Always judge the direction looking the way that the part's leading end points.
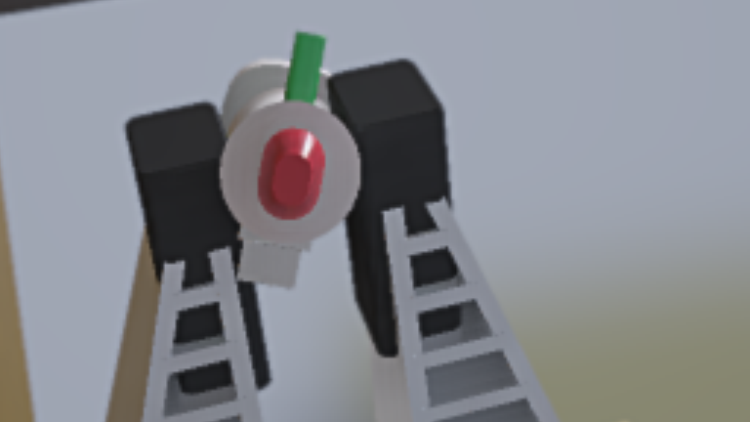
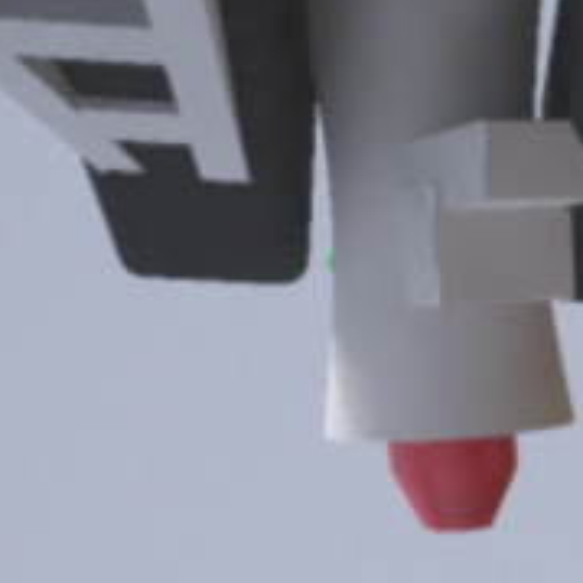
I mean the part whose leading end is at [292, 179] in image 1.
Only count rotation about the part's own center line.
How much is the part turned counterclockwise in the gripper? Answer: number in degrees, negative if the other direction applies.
+22.0
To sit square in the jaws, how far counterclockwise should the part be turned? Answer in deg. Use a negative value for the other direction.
-22.0
